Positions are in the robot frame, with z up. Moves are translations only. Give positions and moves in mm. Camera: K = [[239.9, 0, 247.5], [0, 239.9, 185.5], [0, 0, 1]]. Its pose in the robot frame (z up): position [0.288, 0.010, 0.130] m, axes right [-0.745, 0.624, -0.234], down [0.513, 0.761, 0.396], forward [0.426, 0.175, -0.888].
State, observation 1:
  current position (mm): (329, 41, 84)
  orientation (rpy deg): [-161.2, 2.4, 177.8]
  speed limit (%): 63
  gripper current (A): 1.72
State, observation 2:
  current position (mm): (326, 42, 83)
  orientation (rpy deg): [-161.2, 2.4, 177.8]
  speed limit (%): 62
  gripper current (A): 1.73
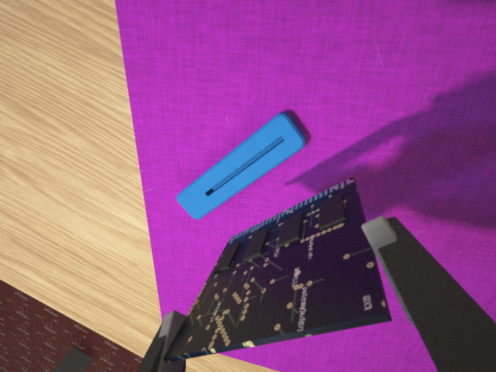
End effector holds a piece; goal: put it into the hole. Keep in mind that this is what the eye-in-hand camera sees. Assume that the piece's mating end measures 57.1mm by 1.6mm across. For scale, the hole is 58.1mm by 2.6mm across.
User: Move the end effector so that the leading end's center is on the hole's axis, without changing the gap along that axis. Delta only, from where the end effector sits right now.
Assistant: (21, -19, 0)

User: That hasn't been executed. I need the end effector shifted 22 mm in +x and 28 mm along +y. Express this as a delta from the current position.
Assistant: (22, 28, 0)
